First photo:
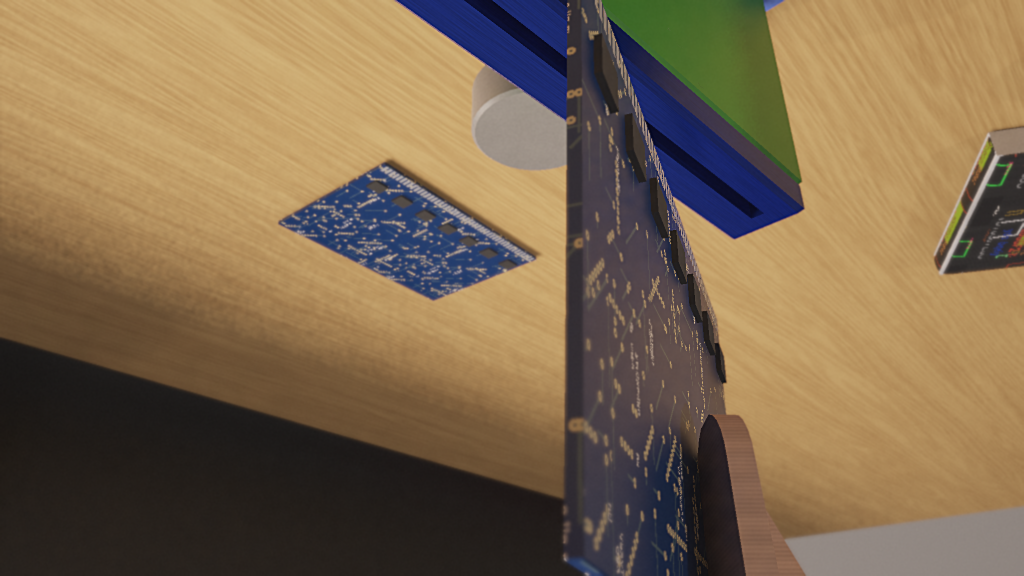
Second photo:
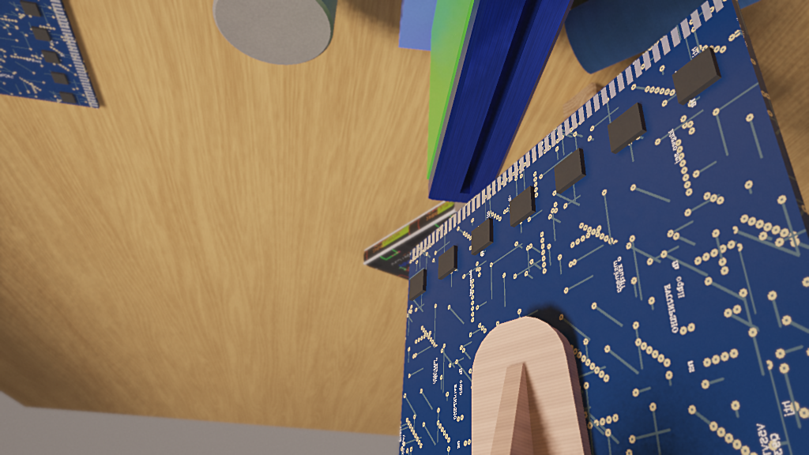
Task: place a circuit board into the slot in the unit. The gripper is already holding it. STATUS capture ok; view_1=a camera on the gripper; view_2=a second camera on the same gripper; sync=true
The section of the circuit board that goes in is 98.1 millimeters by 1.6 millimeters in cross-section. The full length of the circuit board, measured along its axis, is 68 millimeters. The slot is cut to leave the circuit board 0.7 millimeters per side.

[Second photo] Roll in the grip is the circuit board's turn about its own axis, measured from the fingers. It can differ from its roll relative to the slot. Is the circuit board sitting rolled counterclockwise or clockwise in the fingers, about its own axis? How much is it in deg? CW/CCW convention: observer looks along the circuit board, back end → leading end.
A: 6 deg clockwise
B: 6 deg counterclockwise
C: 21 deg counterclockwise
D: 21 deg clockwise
C
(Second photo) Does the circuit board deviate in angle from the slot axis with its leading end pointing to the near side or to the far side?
Far side
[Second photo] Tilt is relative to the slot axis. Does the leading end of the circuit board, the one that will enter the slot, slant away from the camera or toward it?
away
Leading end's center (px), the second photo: (527, 155)
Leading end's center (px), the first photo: (664, 188)
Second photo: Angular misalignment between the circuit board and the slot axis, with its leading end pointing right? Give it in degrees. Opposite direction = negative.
0
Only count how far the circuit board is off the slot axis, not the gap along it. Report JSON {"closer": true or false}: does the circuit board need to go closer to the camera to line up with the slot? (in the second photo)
{"closer": true}
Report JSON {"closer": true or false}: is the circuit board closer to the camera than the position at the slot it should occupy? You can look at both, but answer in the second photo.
{"closer": false}
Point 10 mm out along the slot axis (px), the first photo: (618, 151)
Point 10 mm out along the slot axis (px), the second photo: (509, 110)
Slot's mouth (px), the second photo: (507, 73)
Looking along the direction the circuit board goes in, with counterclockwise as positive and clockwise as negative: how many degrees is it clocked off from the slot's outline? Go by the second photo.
-23°
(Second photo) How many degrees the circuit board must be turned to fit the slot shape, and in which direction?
23° counterclockwise
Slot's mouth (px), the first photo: (614, 105)
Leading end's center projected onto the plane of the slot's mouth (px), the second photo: (523, 91)
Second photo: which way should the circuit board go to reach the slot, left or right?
left
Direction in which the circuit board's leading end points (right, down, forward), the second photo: [0.05, -0.85, 0.53]
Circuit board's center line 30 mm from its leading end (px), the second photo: (534, 283)
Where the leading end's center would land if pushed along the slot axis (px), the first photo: (654, 106)
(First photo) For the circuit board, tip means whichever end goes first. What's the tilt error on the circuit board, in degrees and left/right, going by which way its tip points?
2° right
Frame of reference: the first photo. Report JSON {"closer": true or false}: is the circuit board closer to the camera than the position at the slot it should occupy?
{"closer": false}
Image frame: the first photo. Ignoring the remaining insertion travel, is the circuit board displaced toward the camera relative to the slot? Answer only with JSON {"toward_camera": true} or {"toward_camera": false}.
{"toward_camera": false}
